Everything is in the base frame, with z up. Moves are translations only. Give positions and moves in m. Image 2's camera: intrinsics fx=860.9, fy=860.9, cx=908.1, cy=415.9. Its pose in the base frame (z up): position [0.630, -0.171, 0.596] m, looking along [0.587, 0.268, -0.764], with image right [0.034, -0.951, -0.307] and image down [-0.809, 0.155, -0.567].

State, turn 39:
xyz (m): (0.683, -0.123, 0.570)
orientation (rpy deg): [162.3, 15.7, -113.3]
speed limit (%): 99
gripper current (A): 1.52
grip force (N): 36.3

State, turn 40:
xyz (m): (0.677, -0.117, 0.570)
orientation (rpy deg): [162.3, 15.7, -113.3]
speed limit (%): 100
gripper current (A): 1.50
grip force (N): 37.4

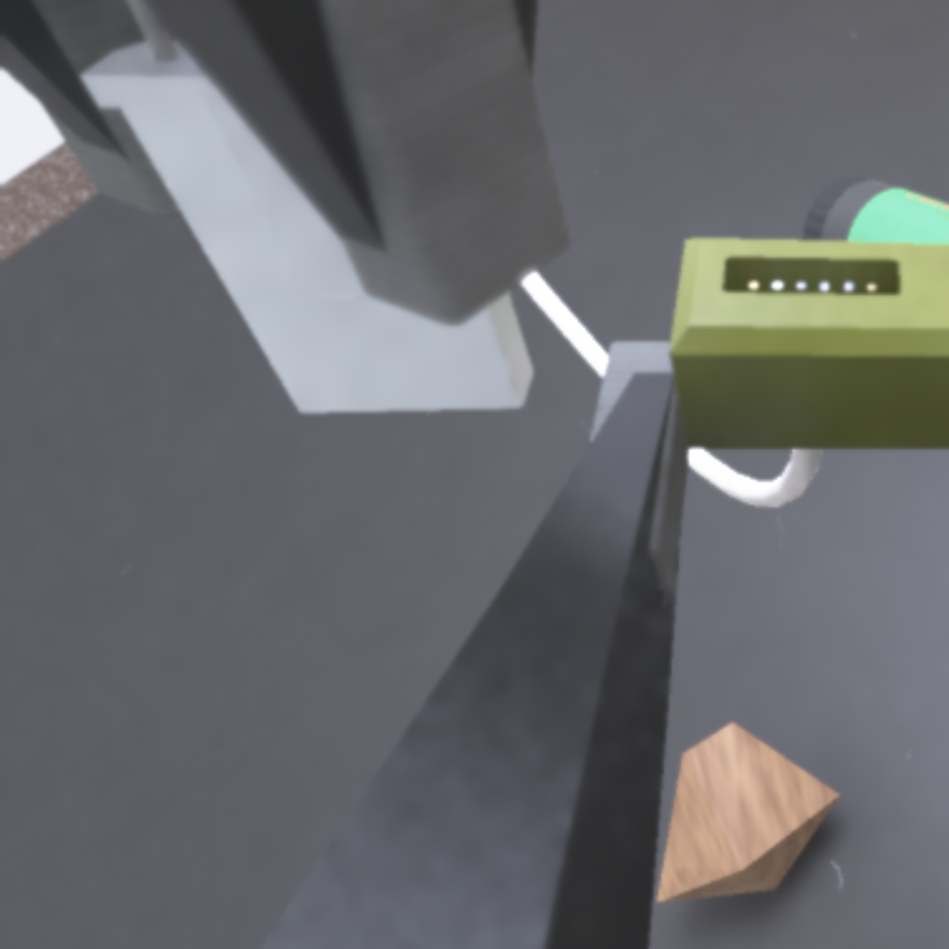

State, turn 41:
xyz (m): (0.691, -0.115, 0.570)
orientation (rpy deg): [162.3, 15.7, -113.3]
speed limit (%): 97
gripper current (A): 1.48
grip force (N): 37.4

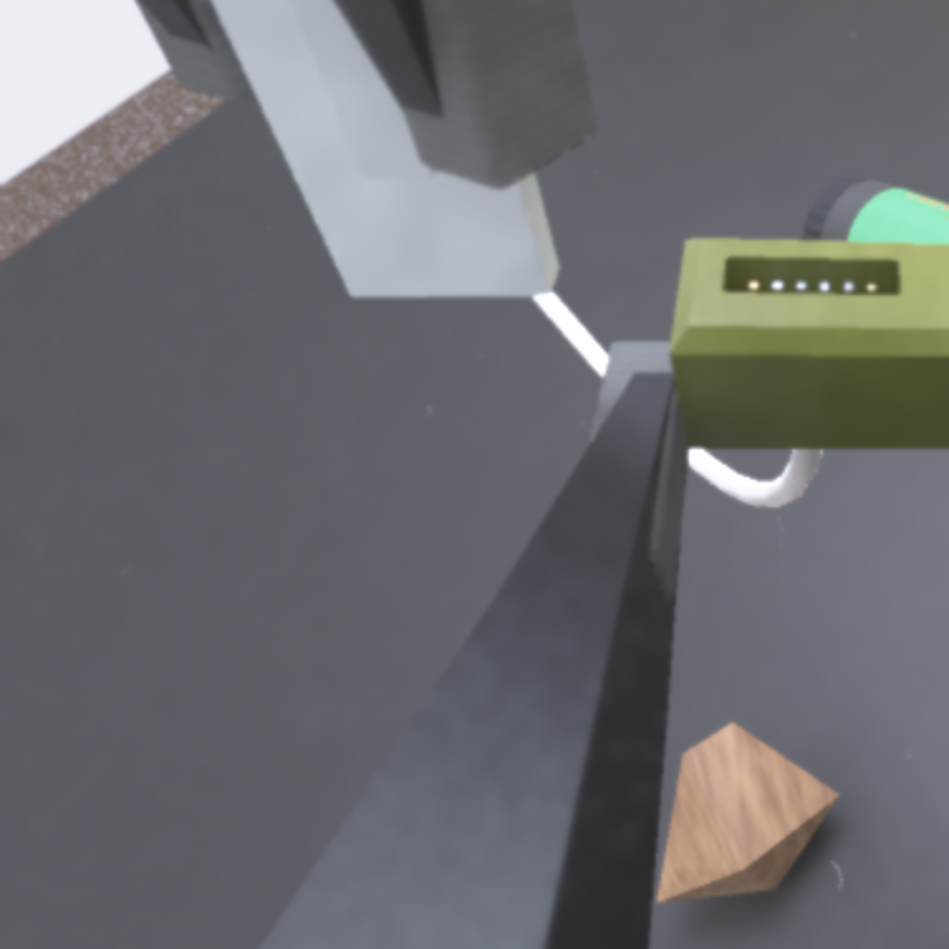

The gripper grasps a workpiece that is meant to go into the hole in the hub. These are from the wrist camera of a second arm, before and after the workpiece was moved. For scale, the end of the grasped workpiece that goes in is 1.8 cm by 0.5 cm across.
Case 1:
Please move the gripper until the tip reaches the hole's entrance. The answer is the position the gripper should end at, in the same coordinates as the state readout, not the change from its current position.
(0.698, -0.145, 0.555)
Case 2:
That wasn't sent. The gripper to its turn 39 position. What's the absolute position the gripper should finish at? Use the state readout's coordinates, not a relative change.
(0.683, -0.123, 0.570)
